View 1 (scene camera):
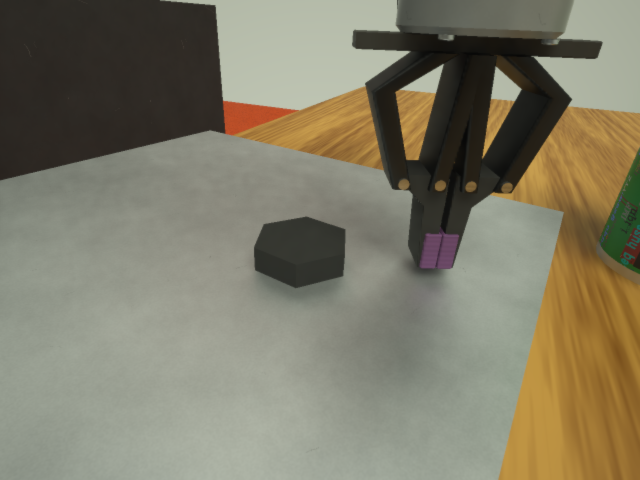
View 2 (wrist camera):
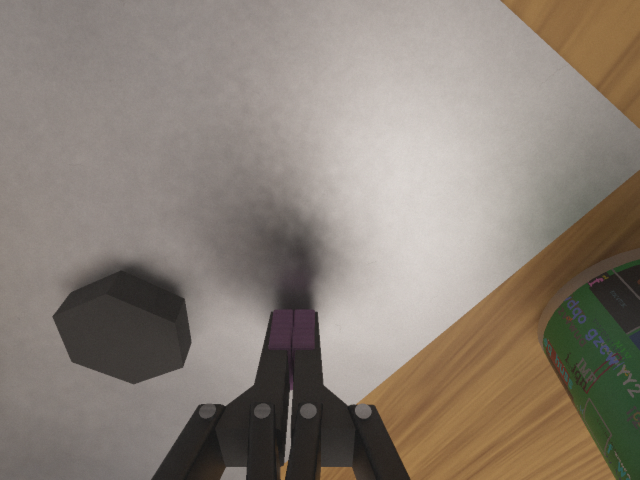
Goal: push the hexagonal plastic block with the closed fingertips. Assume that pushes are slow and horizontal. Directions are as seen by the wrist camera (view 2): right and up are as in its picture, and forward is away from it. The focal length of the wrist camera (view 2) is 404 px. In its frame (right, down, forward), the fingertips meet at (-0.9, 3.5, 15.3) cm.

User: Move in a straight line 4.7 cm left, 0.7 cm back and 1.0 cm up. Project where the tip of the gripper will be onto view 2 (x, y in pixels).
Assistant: (164, 307)

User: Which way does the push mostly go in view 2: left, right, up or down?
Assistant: left

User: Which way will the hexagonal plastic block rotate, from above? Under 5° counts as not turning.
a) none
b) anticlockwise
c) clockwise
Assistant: b

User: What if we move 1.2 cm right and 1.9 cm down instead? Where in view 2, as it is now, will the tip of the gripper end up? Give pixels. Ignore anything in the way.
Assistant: (326, 381)
